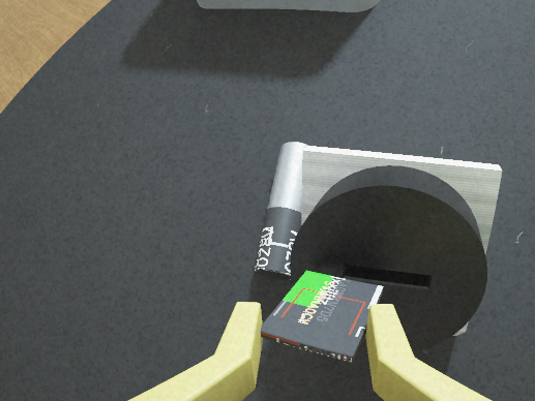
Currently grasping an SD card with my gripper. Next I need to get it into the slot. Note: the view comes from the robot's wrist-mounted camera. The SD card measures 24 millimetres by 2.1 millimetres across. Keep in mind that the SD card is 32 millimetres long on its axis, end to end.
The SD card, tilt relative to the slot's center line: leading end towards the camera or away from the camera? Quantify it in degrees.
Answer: away, 1.1°

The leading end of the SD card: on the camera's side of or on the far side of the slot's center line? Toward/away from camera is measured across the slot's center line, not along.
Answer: far side

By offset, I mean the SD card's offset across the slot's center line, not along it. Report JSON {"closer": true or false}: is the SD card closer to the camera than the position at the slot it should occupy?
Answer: {"closer": false}

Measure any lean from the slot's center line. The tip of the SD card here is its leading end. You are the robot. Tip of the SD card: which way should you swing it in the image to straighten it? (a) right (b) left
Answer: b

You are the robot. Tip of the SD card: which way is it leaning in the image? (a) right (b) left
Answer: a

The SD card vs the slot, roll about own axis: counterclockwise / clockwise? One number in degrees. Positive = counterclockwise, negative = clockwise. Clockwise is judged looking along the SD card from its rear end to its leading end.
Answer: 0.0

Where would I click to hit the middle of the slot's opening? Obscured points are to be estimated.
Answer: (386, 277)

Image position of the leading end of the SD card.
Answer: (344, 281)

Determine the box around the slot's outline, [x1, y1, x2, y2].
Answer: [344, 266, 429, 287]

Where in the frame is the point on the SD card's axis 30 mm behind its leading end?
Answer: (306, 341)

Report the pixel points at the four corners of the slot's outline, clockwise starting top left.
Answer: (345, 266), (429, 276), (427, 287), (344, 276)

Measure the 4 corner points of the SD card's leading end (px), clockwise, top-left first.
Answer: (306, 270), (383, 286), (382, 291), (306, 275)

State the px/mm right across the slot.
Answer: 3.3

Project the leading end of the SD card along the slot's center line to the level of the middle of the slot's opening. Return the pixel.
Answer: (346, 273)

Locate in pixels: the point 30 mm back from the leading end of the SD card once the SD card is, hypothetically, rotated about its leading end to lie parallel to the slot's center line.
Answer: (318, 347)
